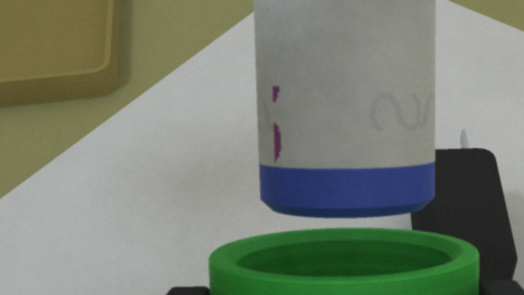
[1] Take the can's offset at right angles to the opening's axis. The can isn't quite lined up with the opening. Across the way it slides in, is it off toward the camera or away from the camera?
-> toward

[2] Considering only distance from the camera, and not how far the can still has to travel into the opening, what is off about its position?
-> It is too close to the camera

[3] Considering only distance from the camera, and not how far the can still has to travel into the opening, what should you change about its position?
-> Move it farther from the camera

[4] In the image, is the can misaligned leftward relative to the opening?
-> No

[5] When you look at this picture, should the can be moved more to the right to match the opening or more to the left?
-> left

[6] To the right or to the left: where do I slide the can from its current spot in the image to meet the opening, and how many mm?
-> To the left, 0.8 mm
